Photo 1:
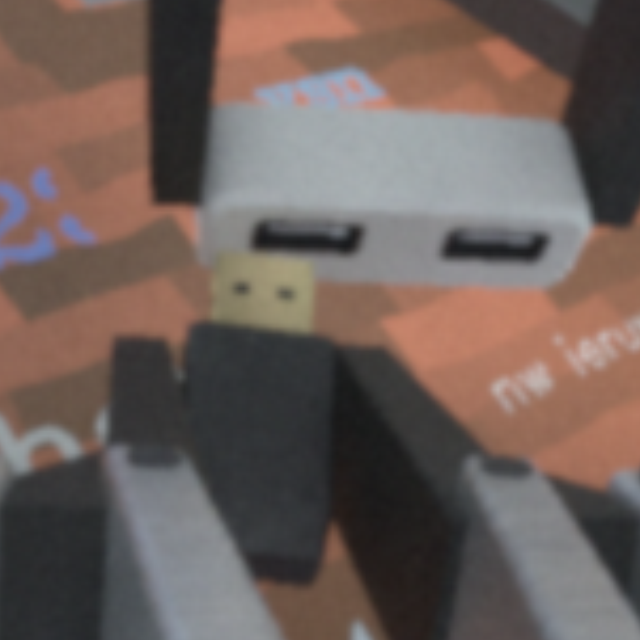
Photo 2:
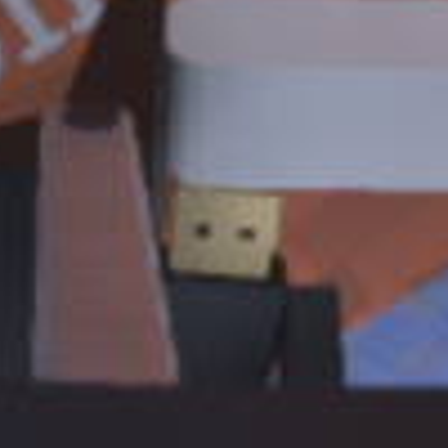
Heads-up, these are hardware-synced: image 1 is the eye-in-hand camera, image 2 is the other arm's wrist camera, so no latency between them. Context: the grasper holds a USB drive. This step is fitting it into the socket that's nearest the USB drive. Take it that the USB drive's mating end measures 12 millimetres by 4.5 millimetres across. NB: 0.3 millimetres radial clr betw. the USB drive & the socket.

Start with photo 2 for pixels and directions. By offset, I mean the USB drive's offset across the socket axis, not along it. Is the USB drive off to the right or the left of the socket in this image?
The left
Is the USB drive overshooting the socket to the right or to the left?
left
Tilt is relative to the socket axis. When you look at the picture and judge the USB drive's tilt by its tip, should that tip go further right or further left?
The tip should go further left.
